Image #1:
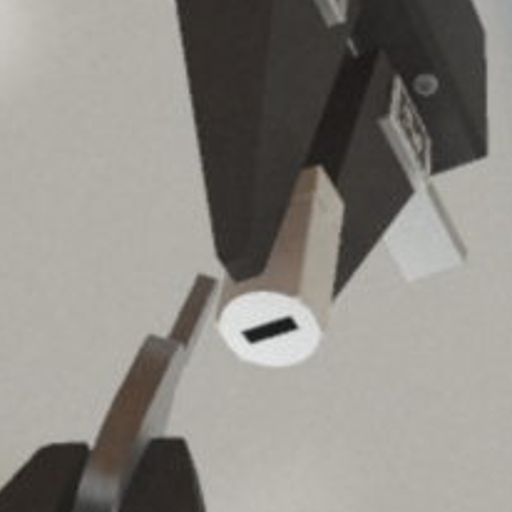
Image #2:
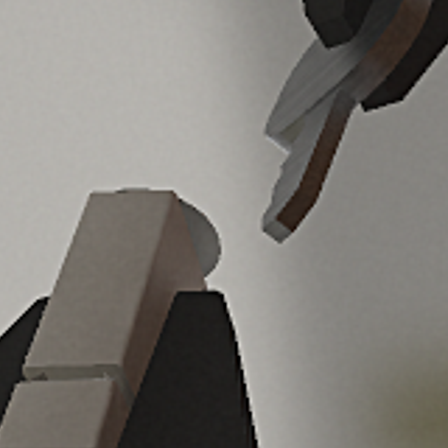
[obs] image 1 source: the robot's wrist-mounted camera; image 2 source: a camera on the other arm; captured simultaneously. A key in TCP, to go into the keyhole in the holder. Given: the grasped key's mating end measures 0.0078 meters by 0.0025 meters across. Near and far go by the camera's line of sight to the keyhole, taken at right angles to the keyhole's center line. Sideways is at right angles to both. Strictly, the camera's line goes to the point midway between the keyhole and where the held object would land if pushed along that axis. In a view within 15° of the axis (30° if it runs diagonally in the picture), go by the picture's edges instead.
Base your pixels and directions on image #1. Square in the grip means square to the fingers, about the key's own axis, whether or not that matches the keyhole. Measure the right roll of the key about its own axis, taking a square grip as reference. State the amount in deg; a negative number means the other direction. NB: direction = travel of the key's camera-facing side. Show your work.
Across its tip, its midline runs from (199, 282) to (217, 288)
Square in the fingers, that would run from (199, 285) to (217, 285)
So it's rolled about 24° right
So: 24
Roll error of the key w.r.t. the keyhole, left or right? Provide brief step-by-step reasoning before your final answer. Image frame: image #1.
Across its tip, its midline runs from (199, 282) to (217, 288)
Matched to the keyhole, that would run from (203, 278) to (213, 293)
So it's rolled about 48° left
So: Left
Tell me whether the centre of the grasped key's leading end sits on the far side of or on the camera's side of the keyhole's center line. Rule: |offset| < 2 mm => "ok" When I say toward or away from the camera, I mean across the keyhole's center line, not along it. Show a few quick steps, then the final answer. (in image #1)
Image #1: tip at (208, 285), keyhole at (270, 330)
Image #2: tip at (277, 231), keyhole at (151, 240)
Let g be the gap along the axis, d the offset away from image #1's camera, and s the offset to the right in image #1
s ≈ -9.2 mm
In image #1 it looks -4.2 mm out along the axis: 0.67 g + 0.74 d + 0.03 s = -4.2
In image #2 it looks 4.7 mm out along the axis: 0.71 g - 0.64 d + 0.28 s = 4.7
Solving: g = 3.0 mm, d = -8.0 mm
So: Camera's side
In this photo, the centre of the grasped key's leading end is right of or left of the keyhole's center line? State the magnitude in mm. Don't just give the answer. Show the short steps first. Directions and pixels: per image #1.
Tip at (208, 285), keyhole at (270, 330)
Gap along the axis ≈ 3.0 mm
Pushed straight in, it lands at (212, 271)
Its miss has a component of 69.0 px left
Scale that way ≈ 7.51 px/mm
Offset = 69.0 / 7.51 = 9.2 mm
So: 9.2 mm left
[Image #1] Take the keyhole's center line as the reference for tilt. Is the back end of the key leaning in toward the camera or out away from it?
toward
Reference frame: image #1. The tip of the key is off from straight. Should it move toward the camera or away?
toward
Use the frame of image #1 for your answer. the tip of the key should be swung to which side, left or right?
left
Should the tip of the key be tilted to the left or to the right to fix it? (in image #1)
The tip should be tilted to the left.
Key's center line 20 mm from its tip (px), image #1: (165, 379)
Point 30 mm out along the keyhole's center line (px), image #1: (241, 488)
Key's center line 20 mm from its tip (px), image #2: (322, 122)
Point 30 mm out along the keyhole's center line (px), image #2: (206, 68)
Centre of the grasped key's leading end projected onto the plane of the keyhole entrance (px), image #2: (272, 251)
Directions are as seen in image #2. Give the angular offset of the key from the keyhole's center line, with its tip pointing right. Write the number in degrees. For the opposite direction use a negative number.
-7
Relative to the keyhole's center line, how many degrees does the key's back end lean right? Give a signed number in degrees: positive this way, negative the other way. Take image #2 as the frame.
7
